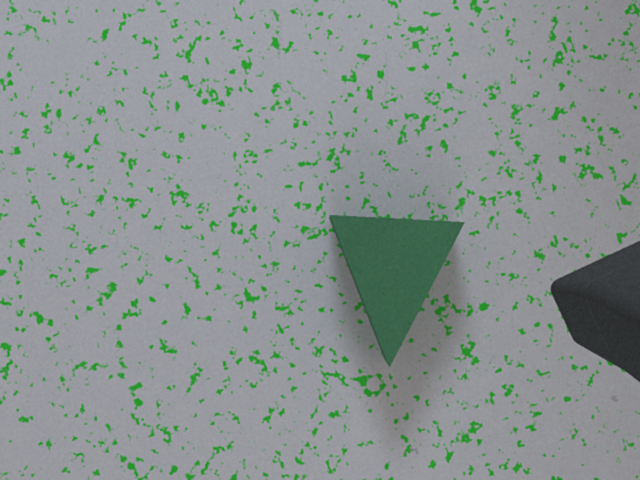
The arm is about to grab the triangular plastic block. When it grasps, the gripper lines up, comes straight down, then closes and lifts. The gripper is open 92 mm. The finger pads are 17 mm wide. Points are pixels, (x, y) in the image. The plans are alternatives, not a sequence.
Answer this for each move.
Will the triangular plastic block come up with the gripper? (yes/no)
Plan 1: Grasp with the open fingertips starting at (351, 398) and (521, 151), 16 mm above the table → yes
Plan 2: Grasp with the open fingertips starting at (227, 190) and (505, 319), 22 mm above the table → yes
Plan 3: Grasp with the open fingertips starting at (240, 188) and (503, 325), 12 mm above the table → yes
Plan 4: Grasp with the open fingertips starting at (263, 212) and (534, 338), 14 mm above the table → yes
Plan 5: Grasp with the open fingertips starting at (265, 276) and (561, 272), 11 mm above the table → yes
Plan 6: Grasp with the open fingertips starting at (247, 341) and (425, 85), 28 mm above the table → no
